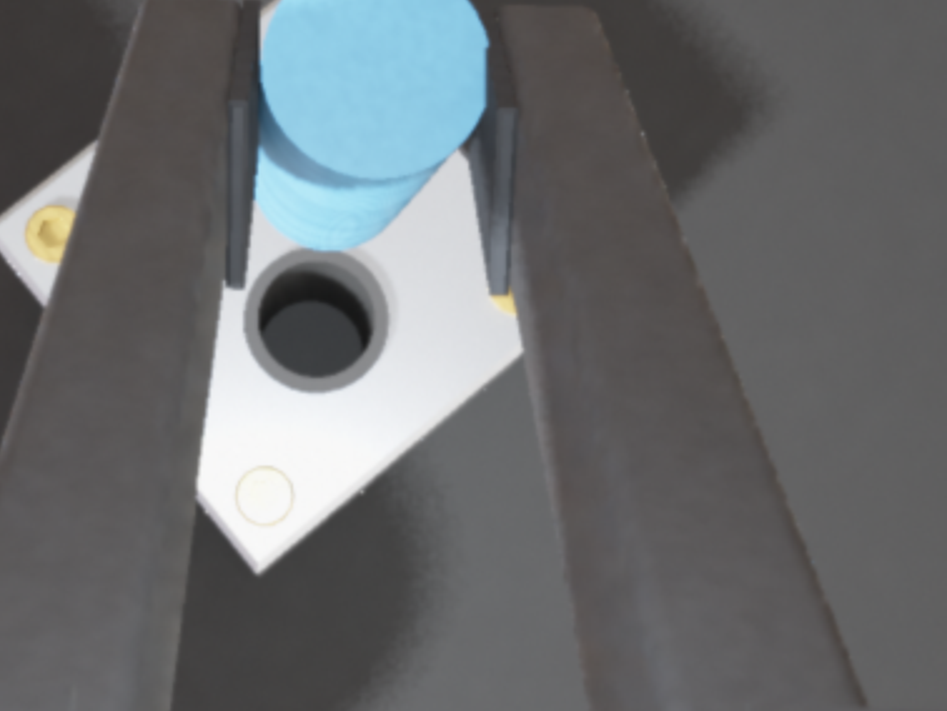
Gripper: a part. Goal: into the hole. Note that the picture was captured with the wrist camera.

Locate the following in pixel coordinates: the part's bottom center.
(330, 171)

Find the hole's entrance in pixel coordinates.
(316, 319)

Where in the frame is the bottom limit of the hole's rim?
(316, 377)

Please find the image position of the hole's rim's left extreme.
(257, 319)

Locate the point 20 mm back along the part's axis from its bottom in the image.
(355, 112)

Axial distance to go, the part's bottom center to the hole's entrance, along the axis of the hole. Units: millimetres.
Can't tell exactly when looking along the axis: about 72 to 97 mm. A side view would help.

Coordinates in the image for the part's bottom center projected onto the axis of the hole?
(341, 164)

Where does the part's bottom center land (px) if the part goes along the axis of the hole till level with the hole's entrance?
(308, 323)

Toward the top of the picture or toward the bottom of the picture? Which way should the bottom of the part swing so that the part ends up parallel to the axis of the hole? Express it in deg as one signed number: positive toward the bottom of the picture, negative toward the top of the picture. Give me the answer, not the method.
1

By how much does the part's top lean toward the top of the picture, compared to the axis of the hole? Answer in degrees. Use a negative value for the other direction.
-1
